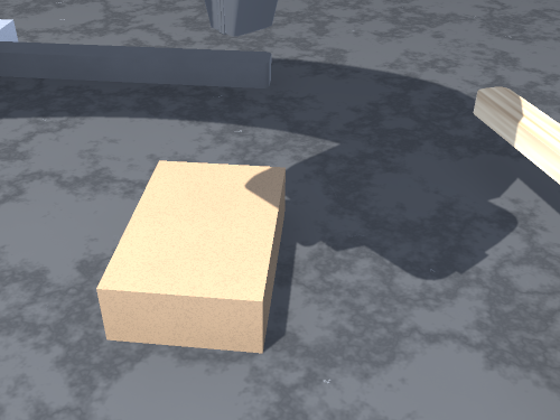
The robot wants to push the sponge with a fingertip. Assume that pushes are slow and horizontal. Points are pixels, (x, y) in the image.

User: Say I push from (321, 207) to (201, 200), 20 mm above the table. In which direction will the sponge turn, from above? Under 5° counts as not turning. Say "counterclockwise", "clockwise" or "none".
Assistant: counterclockwise
